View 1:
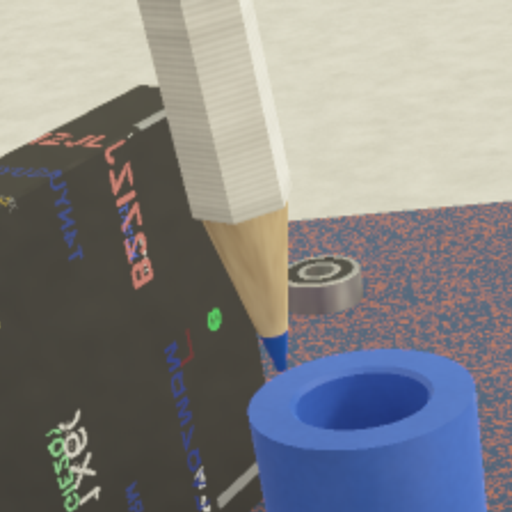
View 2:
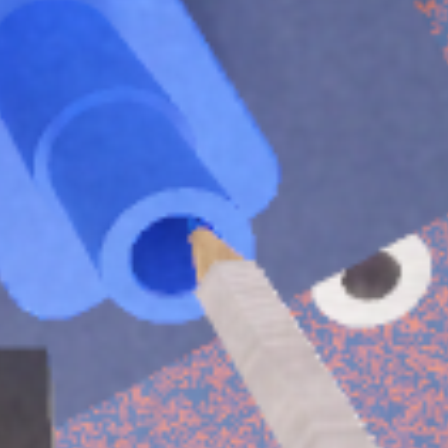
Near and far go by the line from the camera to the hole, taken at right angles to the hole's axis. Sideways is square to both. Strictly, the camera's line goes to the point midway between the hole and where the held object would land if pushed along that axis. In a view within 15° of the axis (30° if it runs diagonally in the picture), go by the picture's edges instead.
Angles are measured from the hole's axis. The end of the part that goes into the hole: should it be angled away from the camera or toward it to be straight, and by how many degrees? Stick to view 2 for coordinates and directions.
Toward the camera, 4°
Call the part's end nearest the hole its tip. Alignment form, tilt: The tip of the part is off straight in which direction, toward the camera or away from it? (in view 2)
The tip is off straight by 4° away from the camera.
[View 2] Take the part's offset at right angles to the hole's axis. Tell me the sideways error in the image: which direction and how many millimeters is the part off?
Right, 3.9 mm
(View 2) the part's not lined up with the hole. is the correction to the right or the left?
to the left
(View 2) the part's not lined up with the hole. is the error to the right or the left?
to the right
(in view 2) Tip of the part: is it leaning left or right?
Right.
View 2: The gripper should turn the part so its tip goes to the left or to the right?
So the tip goes to the left.
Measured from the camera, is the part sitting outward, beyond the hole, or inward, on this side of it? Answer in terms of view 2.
Inward
